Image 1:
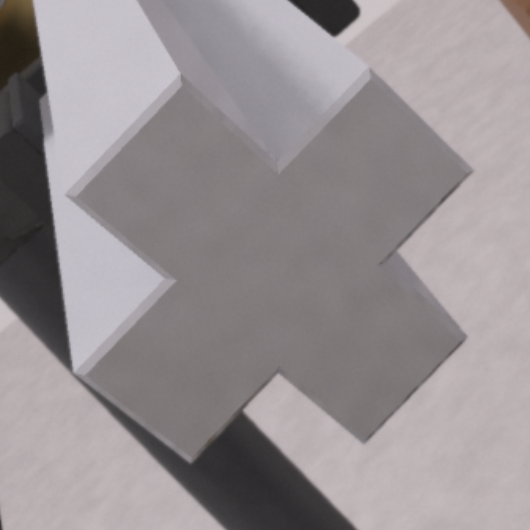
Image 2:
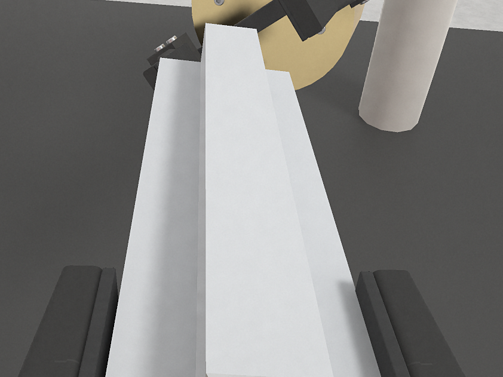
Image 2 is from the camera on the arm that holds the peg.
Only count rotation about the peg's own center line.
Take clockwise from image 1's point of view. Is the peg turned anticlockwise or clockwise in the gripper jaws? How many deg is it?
5° anticlockwise

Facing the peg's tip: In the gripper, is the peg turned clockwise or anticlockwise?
Anticlockwise

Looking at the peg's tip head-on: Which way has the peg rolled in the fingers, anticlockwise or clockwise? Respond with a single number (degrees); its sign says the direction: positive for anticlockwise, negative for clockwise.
+5

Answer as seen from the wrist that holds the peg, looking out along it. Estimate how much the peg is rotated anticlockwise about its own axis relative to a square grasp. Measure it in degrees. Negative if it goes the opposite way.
-5
